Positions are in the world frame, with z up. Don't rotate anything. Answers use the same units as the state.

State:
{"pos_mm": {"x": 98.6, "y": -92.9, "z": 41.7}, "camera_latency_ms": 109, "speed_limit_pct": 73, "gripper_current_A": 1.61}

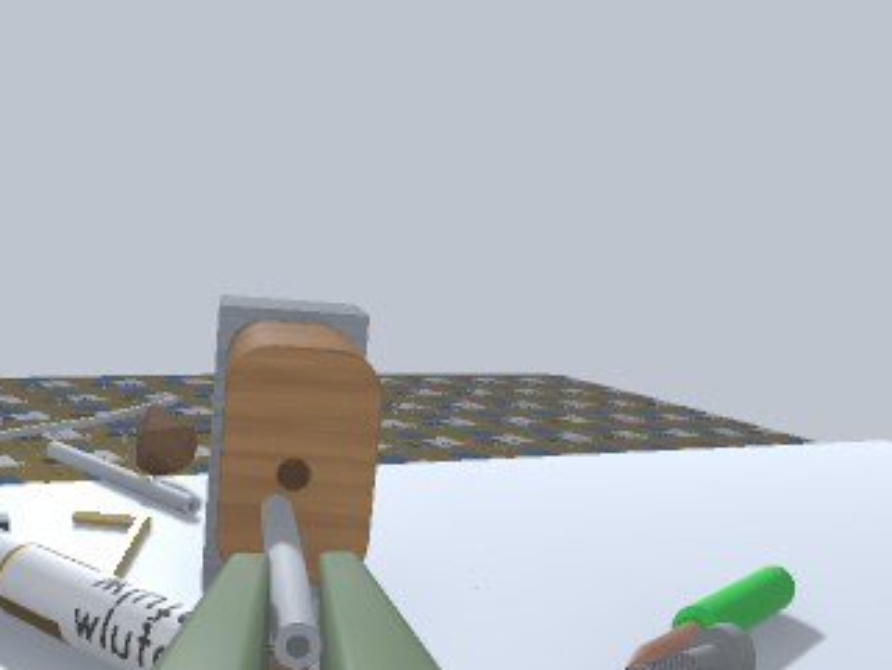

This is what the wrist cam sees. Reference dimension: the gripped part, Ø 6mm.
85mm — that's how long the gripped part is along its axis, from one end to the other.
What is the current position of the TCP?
{"x": 98.6, "y": -92.9, "z": 41.7}
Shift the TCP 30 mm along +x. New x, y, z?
{"x": 128.6, "y": -92.9, "z": 41.7}
